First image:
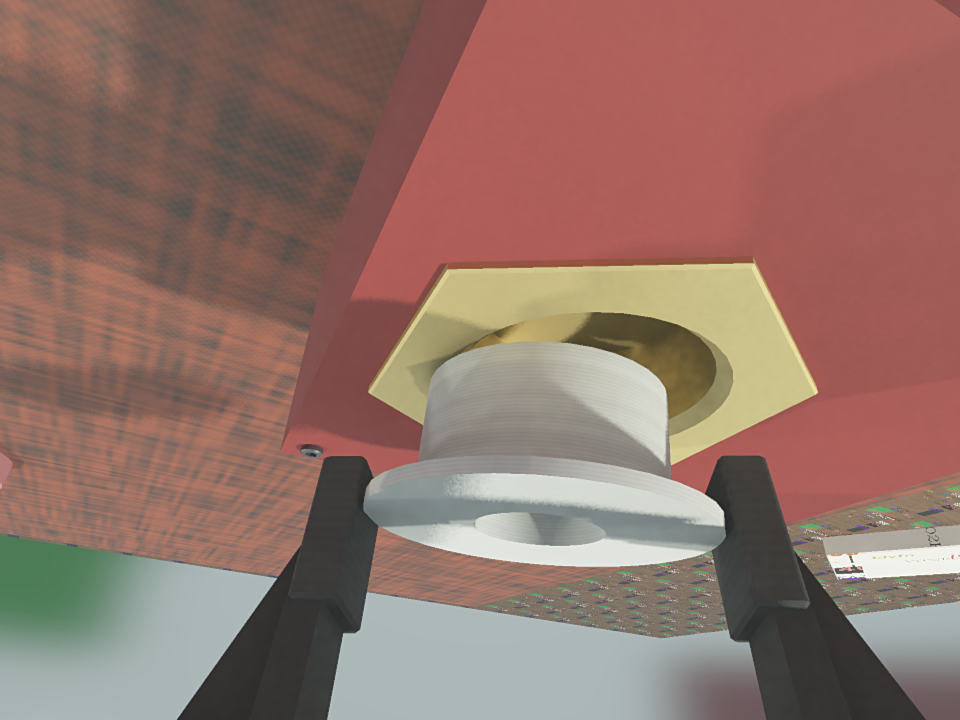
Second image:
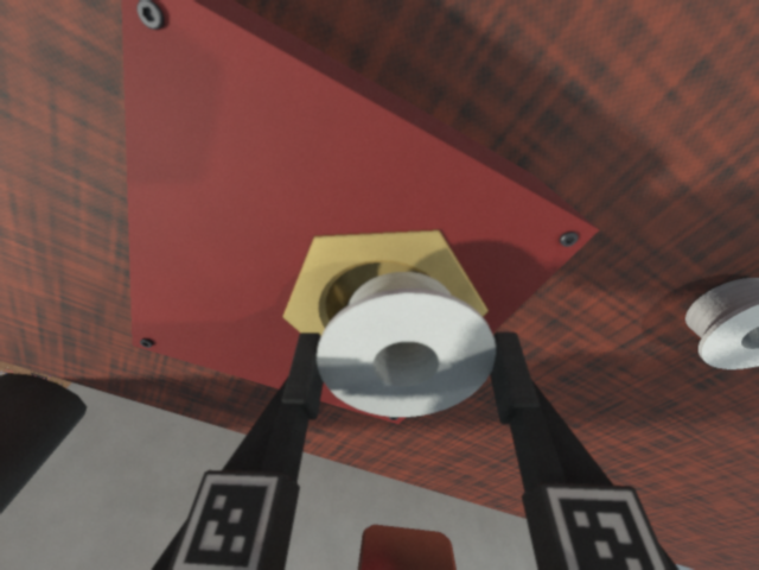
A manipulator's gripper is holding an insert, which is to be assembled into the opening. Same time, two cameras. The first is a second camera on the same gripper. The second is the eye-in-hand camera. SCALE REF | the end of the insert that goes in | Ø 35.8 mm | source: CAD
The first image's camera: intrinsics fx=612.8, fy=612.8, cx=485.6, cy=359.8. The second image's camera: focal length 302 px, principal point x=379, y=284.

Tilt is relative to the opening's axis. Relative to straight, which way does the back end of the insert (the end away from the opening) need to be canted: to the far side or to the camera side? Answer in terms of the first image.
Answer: Camera side

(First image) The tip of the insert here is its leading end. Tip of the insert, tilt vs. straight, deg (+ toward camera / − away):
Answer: 3°

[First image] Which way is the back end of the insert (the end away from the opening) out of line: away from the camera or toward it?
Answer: Away from the camera

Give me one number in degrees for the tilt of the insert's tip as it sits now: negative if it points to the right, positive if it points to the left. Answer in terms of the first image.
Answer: -3°

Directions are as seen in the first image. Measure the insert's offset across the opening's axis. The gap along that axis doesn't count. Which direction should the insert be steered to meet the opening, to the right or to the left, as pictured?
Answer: It should be steered to the right.

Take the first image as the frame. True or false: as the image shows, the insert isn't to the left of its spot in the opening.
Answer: False

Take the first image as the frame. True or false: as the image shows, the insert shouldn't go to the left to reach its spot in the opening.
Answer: True
